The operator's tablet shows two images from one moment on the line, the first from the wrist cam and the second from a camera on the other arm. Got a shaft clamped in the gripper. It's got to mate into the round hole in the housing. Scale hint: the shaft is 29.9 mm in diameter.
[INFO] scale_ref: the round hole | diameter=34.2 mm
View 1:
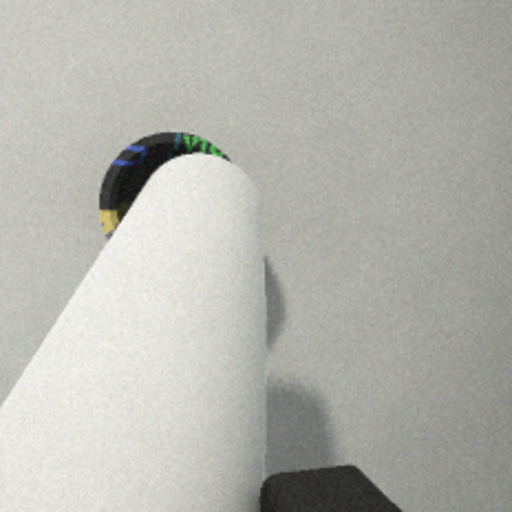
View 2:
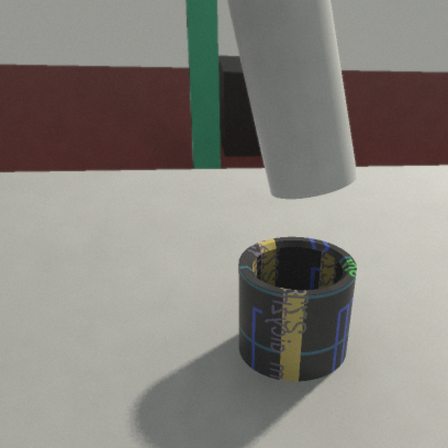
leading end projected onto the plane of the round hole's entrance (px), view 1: (187, 200)
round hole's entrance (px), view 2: (297, 263)
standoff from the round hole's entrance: 33.1 mm
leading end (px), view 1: (200, 213)
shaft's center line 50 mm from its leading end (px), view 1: (174, 306)
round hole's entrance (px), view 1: (172, 205)
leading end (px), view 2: (313, 183)
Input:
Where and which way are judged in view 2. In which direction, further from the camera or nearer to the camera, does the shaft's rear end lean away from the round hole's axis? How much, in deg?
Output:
further, 5°
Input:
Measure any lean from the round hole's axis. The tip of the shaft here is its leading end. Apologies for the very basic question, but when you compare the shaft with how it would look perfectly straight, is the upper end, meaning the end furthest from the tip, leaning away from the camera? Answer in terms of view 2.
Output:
Yes
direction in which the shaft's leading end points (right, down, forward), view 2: [0.19, 0.87, 0.46]
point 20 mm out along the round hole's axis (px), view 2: (301, 214)
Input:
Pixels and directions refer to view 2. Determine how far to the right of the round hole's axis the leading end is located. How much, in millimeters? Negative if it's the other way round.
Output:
3.6
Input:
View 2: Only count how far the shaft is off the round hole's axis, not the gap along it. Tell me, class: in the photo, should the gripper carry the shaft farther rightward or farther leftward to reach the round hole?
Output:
It should carry it farther leftward.
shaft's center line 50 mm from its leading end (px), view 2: (283, 22)
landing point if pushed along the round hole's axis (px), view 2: (307, 268)
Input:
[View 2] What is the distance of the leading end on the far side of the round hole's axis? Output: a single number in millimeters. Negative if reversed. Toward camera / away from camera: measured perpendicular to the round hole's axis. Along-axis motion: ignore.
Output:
-3.3
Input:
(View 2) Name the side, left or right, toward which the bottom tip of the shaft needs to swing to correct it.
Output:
left
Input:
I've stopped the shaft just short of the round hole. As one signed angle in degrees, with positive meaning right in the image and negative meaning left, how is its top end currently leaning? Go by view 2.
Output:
-15°
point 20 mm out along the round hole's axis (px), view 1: (177, 214)
